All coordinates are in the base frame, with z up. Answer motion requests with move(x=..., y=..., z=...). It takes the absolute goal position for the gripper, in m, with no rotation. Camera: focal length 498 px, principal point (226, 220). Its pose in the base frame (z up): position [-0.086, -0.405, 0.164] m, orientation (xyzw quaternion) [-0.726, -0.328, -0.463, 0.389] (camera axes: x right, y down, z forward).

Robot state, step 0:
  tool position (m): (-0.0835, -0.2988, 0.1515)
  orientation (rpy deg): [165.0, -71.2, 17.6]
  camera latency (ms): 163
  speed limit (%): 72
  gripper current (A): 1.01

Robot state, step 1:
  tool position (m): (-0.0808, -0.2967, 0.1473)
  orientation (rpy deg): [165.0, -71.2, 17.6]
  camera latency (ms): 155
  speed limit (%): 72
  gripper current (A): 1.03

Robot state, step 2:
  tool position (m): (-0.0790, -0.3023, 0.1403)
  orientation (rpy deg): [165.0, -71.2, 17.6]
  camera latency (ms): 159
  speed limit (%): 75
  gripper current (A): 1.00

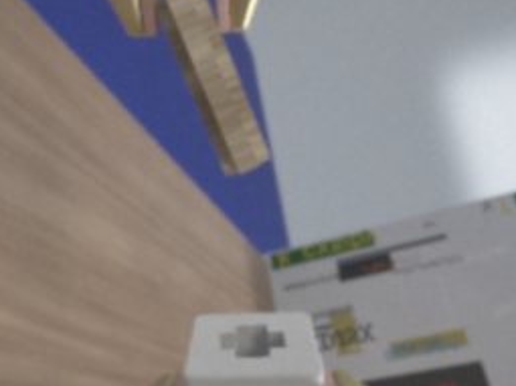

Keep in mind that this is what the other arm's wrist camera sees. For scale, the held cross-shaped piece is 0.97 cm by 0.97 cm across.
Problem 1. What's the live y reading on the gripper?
-0.3023 m
